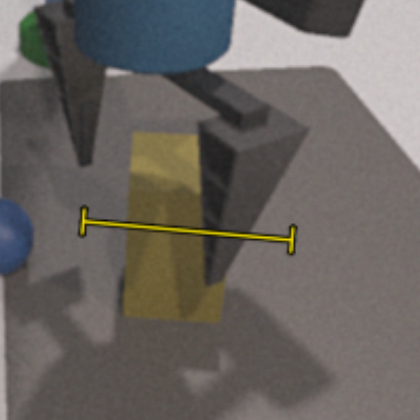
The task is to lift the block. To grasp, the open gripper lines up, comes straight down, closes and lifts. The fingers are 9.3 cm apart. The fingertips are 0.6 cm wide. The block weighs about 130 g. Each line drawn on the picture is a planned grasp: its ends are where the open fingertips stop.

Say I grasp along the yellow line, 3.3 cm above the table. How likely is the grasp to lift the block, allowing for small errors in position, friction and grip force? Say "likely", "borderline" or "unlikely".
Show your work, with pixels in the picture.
Open fingertips: (83, 221) and (291, 240)
Way in: clear.
The fingers overlap it by 3.6 cm from their tips.
Width at the pads: 4.3 cm
Once gripped, the pads press on it head-on.
Weight: about 130 g
Center of mass: (176, 227), 0.1 cm horizontally from the middle of where it's gripped
The pads can hold that.
Answer: likely
